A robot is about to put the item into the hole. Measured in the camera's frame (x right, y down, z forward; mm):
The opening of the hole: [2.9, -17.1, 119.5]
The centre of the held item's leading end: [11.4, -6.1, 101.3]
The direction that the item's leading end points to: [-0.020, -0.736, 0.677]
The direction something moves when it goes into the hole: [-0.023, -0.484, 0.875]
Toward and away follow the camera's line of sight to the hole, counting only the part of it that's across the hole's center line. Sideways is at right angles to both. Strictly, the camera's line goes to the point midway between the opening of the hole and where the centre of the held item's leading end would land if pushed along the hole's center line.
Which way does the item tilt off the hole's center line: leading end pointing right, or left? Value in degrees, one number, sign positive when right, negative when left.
4
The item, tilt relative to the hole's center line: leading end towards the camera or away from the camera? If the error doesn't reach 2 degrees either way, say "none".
Towards
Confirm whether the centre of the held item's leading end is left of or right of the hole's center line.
Right
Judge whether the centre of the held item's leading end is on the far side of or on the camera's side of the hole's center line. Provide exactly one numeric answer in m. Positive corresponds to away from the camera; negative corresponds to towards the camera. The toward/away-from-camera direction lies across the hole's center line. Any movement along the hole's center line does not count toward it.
0.0025
